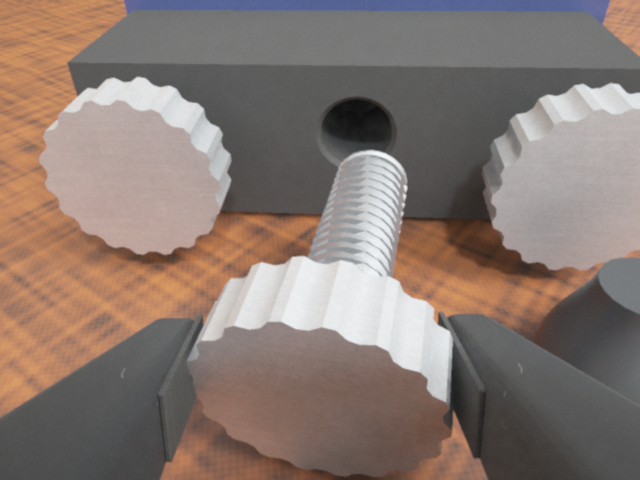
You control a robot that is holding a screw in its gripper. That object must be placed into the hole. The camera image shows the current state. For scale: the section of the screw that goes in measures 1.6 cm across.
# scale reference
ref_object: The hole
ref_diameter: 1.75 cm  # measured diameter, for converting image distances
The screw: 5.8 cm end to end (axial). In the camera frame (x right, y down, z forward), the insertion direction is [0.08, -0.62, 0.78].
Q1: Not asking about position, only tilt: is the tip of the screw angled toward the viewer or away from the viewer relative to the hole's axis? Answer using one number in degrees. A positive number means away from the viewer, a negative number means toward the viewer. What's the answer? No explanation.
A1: -4

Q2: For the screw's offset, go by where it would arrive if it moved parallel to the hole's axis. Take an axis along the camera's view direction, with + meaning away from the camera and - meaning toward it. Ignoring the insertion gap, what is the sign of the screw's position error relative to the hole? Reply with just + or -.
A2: +

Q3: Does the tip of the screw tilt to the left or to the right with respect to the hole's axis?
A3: right

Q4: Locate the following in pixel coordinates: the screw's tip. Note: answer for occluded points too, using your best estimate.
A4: (371, 179)

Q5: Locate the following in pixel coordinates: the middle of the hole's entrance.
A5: (356, 135)

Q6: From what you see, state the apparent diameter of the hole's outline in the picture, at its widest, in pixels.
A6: 72 px

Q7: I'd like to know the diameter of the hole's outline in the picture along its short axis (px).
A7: 65 px

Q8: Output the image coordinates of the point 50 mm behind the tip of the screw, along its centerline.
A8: (324, 366)

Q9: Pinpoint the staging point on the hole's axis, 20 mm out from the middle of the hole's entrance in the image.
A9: (354, 178)

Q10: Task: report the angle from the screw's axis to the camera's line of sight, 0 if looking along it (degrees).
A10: 36 deg

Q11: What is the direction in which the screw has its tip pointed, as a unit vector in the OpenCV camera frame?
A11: [0.22, -0.66, 0.72]

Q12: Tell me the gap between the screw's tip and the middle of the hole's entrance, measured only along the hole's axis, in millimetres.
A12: 17 mm

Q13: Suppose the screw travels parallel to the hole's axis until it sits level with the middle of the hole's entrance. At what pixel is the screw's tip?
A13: (371, 143)

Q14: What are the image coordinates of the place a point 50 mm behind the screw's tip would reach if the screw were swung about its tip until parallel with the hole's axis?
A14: (373, 358)
